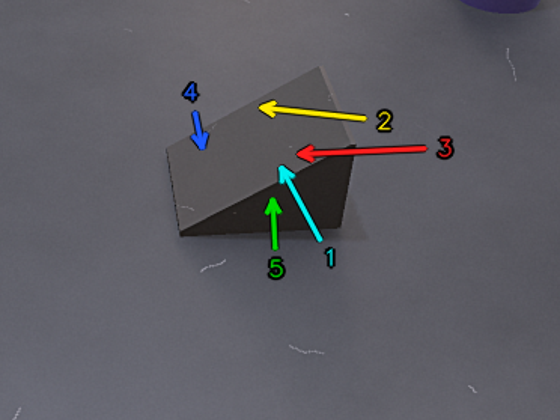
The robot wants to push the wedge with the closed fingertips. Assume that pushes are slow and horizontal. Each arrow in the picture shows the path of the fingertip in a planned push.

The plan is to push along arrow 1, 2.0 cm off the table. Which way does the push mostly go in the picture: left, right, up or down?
up

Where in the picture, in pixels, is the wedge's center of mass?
(275, 160)

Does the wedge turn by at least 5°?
No.
